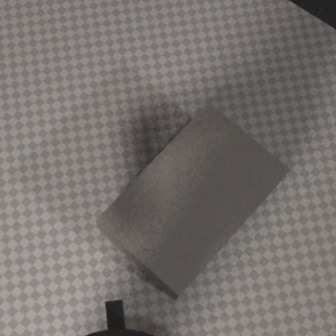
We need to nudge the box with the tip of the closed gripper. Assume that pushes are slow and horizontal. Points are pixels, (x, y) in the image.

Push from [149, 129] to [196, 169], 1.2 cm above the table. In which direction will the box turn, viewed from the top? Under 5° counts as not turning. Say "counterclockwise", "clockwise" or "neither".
clockwise
